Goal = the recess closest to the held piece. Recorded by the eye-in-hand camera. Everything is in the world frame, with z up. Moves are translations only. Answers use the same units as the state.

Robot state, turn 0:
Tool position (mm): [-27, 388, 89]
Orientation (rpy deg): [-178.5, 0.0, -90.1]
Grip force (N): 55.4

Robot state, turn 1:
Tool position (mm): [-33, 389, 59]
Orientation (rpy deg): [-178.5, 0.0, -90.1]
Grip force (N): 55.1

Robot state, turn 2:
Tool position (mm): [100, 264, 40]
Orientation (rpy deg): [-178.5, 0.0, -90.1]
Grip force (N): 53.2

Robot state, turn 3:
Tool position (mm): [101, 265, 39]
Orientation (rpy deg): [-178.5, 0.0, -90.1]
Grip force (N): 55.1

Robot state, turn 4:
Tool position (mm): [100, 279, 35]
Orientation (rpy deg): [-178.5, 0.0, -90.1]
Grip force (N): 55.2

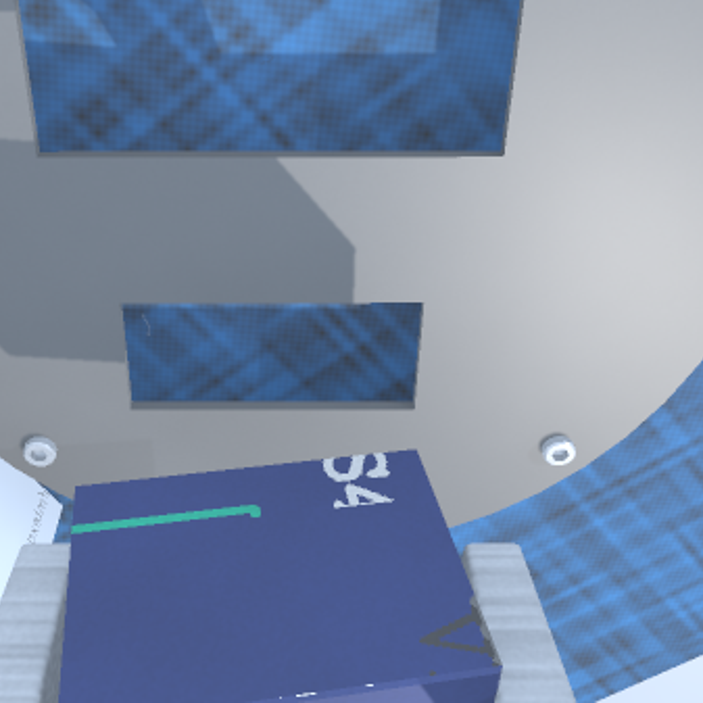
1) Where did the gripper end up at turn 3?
[101, 265, 39]
